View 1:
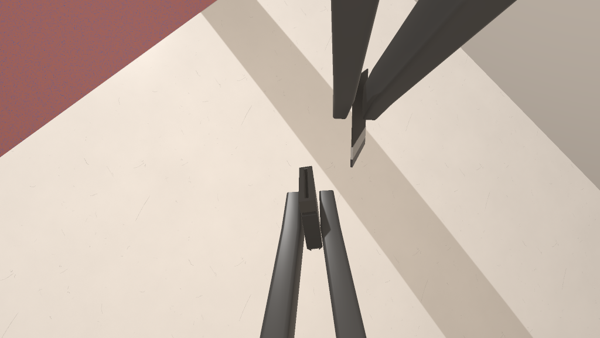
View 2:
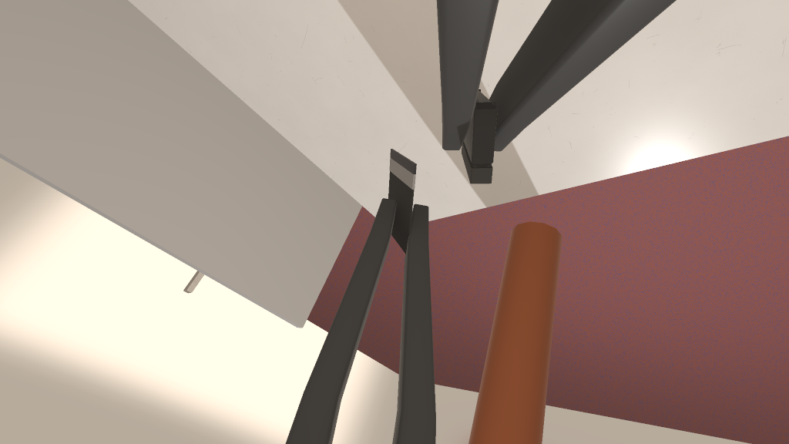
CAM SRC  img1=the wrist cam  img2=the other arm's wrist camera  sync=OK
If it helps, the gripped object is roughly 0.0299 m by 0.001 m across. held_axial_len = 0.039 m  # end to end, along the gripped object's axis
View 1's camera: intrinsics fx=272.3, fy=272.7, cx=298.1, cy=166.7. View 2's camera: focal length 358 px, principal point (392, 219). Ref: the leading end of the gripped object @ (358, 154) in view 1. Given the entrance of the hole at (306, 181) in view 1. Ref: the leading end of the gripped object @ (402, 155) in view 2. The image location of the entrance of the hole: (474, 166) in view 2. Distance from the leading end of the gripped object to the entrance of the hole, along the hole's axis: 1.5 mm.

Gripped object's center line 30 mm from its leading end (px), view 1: (360, 94)
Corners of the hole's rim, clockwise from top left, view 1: (304, 168), (307, 168), (308, 197), (304, 197)
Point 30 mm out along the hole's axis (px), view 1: (295, 114)
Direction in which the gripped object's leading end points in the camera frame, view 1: [0.06, 0.89, 0.44]
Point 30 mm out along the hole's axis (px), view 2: (470, 240)
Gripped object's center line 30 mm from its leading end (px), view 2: (397, 222)
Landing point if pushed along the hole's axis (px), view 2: (402, 152)
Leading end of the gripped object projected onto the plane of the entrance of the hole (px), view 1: (358, 157)
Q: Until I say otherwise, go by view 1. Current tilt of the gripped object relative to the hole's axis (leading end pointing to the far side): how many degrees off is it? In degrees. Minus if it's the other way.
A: 4
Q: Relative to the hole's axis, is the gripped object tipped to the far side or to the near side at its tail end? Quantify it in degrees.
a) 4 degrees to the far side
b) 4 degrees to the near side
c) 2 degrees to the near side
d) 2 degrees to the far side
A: b
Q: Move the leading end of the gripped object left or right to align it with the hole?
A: Left
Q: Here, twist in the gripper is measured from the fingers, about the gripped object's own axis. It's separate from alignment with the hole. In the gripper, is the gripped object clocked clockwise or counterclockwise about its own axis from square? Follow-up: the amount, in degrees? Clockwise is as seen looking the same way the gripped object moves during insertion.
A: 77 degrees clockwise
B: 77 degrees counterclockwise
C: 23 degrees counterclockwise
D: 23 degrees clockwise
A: D
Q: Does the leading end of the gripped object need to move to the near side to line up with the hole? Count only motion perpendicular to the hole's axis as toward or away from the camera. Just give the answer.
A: Yes
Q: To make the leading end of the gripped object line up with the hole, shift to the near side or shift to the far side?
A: Near side
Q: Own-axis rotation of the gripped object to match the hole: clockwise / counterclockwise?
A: Counterclockwise
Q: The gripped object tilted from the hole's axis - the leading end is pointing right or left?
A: Left
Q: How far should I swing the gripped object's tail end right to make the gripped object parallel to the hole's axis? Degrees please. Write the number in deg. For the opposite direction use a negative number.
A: -6
